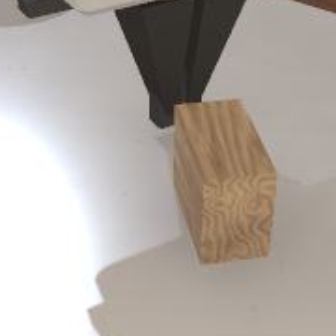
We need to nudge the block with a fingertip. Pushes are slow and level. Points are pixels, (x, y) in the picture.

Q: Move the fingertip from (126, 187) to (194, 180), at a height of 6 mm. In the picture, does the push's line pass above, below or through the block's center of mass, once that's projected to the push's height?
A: Above it

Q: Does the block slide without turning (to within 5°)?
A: No.
